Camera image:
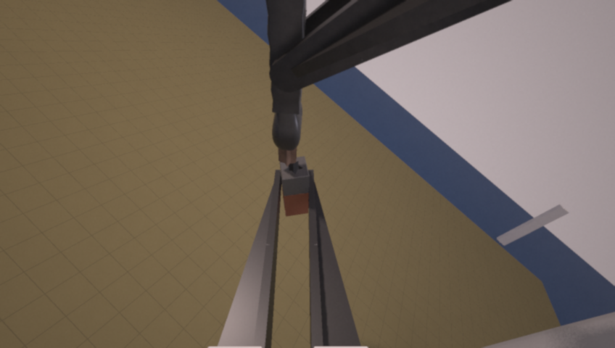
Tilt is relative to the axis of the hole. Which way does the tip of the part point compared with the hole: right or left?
Left
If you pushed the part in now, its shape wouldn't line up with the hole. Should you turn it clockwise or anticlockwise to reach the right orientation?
Turn it anticlockwise.
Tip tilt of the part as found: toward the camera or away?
As found, the tip is tilted 5° away from the camera.
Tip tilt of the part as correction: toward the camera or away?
As correction, the tip should be tilted 5° toward the camera.
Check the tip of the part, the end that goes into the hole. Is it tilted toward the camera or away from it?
Away from it
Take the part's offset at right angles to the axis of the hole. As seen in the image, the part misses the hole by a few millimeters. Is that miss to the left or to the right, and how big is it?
To the left, 2.8 mm
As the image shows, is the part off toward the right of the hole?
No
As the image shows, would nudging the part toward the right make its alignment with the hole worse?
No
